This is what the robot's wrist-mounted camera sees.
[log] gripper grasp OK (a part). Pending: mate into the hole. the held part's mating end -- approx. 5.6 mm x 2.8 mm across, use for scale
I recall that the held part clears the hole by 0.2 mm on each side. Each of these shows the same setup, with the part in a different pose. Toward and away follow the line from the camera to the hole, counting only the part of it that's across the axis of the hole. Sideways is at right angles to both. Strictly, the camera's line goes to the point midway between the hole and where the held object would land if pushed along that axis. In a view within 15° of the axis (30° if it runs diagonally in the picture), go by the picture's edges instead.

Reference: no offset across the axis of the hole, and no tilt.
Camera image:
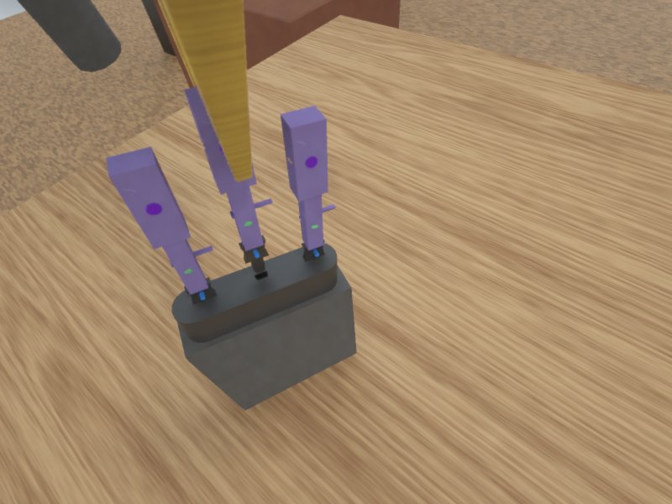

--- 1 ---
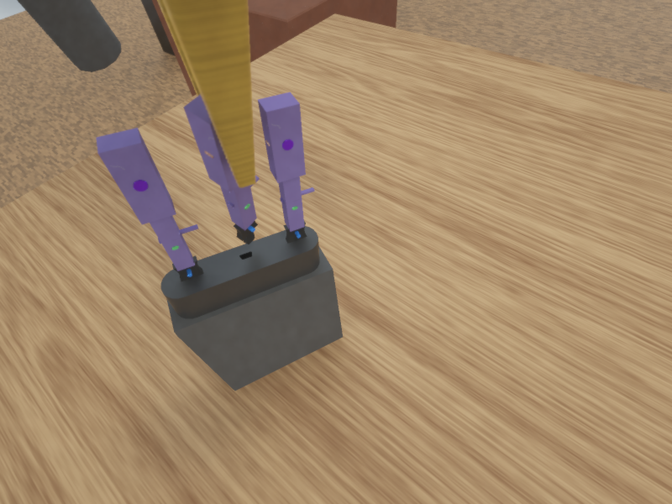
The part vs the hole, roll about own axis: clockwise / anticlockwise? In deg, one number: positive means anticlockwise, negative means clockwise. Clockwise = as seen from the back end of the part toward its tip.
30

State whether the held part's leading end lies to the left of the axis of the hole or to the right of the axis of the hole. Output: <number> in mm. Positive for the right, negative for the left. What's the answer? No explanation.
3.6
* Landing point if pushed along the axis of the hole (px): (253, 251)

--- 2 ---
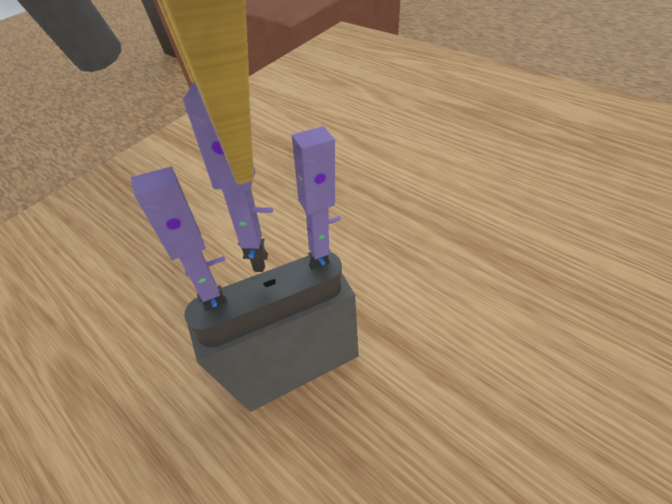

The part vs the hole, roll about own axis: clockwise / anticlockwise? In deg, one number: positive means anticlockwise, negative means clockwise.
-29

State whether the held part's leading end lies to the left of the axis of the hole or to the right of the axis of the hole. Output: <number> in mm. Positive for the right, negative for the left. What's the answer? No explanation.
-3.0
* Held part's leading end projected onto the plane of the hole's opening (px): (263, 285)

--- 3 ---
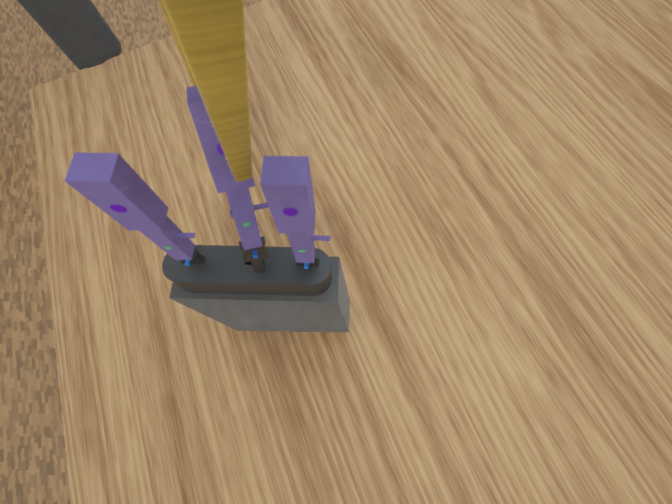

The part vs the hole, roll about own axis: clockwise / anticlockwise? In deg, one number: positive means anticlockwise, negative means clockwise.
18

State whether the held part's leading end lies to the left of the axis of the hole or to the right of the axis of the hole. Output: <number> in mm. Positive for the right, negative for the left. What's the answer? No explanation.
4.9
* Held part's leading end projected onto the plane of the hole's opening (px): (260, 271)

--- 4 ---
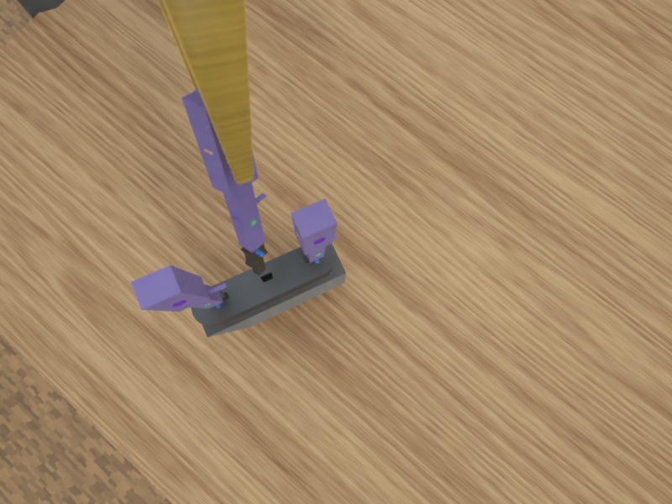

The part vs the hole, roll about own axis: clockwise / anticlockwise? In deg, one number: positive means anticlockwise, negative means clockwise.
28

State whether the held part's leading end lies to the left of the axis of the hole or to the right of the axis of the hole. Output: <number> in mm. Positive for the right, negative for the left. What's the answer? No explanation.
0.0
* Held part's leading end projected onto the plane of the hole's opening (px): (267, 277)

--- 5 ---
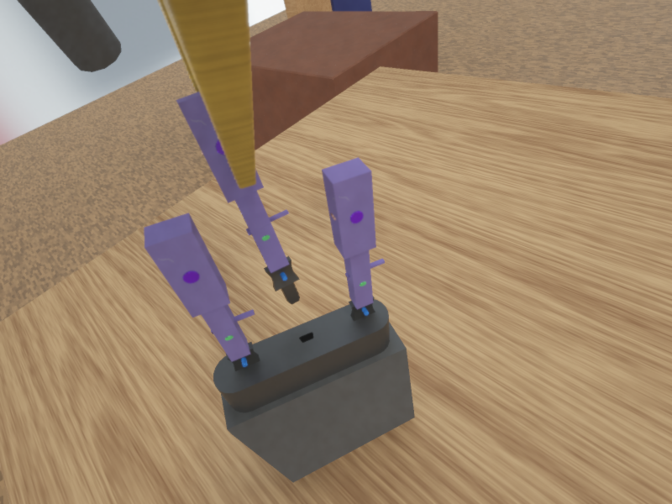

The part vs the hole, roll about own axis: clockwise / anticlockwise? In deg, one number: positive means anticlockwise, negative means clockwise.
4

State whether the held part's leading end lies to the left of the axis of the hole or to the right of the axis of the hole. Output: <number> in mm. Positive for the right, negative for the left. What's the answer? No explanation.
-0.1
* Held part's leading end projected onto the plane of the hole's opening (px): (301, 322)

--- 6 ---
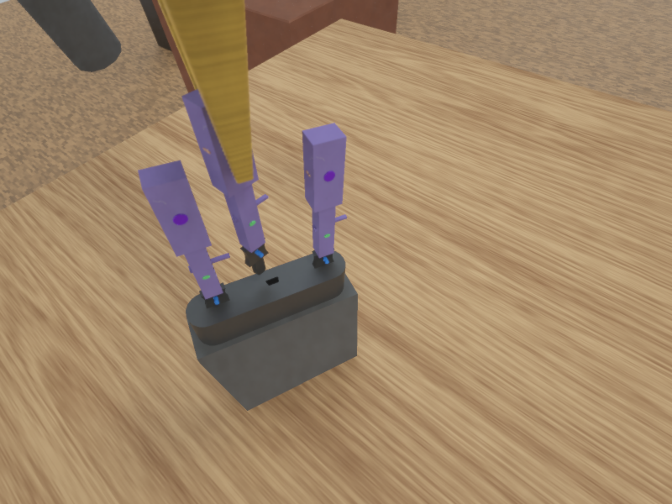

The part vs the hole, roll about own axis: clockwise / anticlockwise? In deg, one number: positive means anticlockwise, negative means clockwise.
22

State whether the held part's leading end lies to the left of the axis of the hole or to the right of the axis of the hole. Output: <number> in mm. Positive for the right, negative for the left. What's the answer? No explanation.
-4.4
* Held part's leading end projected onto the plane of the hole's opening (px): (263, 283)

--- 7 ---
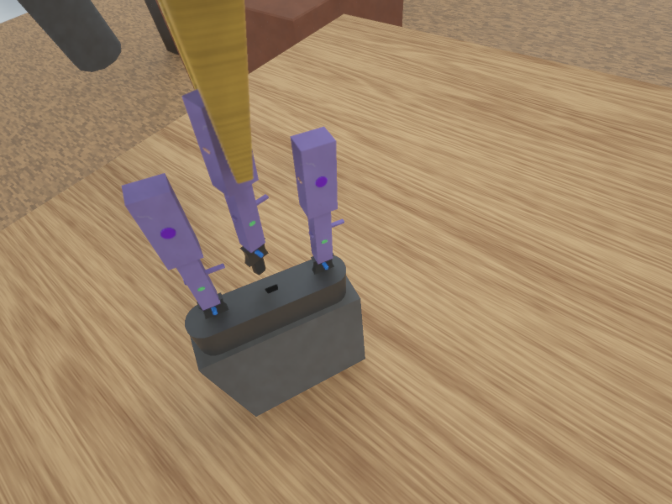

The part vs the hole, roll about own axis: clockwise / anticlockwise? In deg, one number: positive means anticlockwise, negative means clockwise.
21

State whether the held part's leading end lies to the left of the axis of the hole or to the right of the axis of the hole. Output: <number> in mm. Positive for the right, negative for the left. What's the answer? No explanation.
-2.5
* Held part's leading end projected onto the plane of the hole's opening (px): (264, 283)
